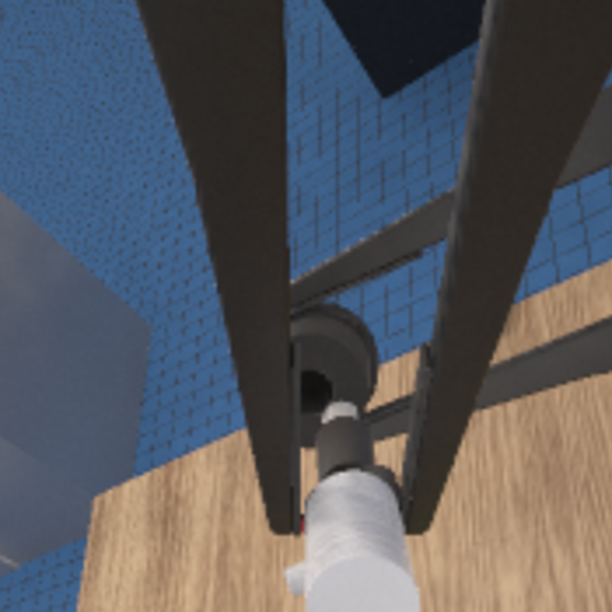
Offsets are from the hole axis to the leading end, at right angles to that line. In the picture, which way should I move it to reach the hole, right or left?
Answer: left
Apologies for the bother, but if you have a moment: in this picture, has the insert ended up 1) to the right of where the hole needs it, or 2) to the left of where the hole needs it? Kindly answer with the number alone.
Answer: 1
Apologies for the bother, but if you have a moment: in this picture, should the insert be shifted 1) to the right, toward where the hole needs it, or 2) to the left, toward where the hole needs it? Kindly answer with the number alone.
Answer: 2
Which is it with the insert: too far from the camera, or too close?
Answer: Too far from the camera, 3.3 mm.
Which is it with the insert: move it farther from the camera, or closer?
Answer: Move it closer to the camera, 3.3 mm.
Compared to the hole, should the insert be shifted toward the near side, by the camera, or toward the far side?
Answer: Toward the near side, 3.3 mm.
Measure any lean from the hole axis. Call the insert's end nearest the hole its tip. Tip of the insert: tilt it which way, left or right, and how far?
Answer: 5° to the right
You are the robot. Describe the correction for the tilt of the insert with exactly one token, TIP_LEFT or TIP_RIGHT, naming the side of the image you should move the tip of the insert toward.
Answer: TIP_RIGHT
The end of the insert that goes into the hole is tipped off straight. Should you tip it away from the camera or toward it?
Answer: toward
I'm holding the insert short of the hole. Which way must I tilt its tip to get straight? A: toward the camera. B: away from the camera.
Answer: A
